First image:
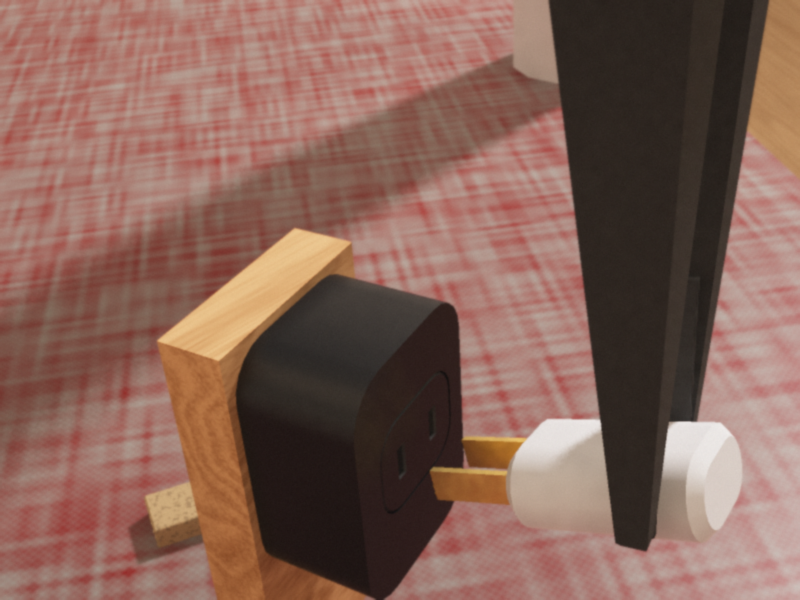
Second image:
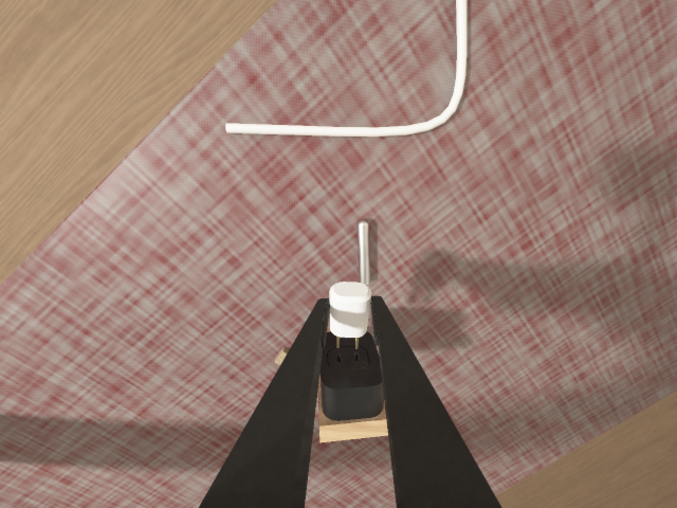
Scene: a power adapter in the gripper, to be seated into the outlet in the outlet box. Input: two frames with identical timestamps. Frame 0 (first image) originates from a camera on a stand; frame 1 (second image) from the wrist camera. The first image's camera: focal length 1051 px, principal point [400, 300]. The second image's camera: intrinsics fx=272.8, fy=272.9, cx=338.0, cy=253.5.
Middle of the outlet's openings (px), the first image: [417, 441]
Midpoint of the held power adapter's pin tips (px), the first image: [450, 467]
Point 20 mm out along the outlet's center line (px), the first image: [509, 471]
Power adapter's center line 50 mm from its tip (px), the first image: [694, 480]
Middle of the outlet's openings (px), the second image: [348, 357]
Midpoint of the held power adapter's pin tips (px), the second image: [347, 345]
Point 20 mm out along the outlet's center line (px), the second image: [348, 333]
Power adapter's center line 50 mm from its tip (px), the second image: [350, 295]
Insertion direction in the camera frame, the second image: [0.01, 0.94, 0.34]
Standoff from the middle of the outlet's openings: 7.2 mm
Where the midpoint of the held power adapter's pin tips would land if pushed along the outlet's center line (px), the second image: [347, 353]
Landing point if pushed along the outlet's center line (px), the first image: [418, 456]

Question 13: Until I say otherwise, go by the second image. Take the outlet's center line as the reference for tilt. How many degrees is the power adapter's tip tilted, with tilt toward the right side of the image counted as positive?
-2°

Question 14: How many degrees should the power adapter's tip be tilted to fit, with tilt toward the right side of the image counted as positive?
2°

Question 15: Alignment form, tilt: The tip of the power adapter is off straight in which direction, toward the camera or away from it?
The tip is off straight by 18° away from the camera.

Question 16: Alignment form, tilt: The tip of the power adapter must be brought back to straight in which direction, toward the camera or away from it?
The tip must be brought back 18° toward the camera.

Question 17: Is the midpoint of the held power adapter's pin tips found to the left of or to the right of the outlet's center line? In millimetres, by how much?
Left, 0.5 mm

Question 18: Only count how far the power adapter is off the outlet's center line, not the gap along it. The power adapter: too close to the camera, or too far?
Too far

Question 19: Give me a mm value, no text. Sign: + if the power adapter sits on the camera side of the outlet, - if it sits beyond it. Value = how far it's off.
-4.0

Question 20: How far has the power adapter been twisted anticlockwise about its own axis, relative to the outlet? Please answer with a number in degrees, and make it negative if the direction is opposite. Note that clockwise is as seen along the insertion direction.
-9

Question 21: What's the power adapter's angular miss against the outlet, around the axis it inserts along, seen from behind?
9 degrees clockwise

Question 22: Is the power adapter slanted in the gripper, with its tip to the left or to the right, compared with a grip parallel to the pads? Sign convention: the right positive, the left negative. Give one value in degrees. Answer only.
-6
